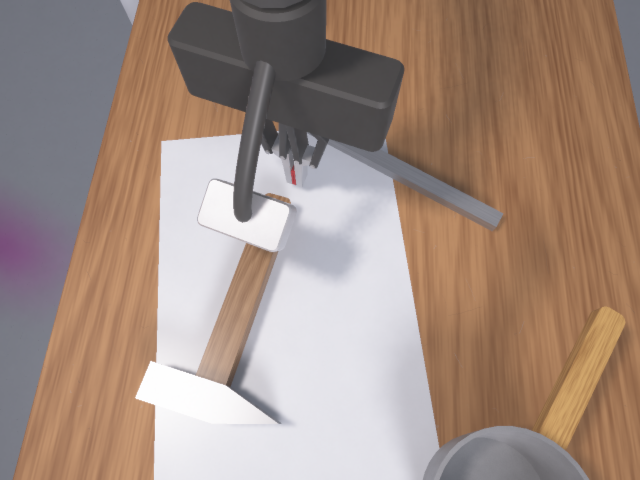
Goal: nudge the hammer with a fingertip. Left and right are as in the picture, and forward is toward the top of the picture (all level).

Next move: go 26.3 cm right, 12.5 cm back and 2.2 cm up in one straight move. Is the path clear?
Yes
